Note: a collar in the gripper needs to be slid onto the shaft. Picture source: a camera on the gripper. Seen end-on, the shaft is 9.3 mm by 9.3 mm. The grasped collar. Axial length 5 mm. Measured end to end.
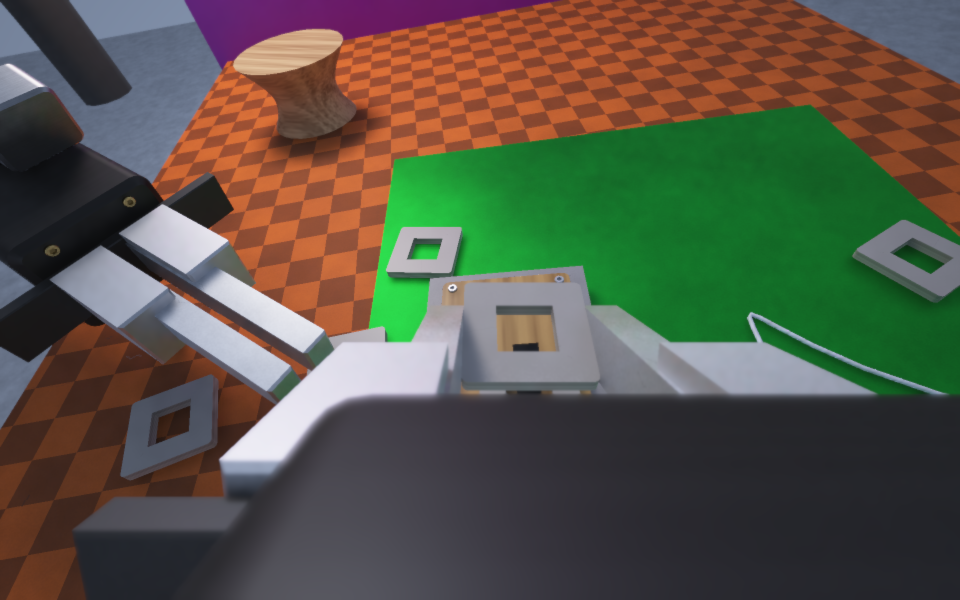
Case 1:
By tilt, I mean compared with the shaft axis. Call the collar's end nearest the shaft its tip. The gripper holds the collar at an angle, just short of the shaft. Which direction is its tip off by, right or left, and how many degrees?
Left, 7 degrees

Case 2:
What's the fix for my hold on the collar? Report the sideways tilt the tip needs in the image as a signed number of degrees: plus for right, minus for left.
7°

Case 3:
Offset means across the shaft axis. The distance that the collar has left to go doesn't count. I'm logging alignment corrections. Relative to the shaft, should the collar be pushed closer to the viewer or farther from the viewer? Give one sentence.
It should be pushed farther from the viewer.

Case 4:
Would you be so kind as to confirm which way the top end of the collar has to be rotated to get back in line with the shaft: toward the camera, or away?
Toward
